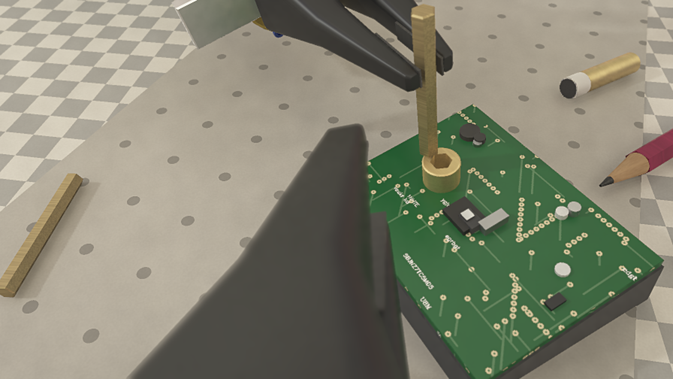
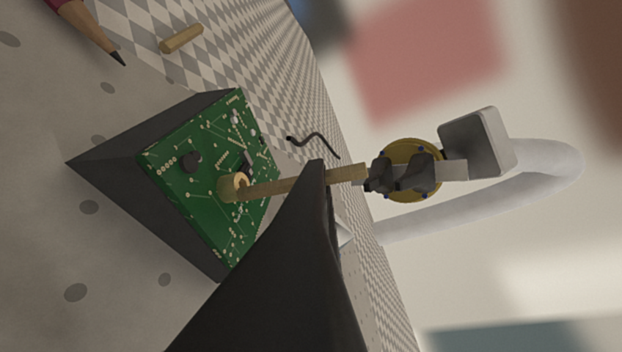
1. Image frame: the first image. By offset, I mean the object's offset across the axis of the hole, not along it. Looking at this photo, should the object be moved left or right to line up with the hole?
It should be moved right.
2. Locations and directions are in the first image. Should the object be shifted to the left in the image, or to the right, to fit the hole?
It should be shifted to the right.
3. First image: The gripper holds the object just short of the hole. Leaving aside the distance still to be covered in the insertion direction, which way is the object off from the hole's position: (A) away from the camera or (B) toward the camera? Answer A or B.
A
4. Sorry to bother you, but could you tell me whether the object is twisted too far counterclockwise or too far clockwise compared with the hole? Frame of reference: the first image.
Counterclockwise
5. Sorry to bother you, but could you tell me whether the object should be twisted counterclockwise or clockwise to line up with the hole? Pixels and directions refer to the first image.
Clockwise
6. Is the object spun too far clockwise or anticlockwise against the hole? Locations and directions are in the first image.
anticlockwise
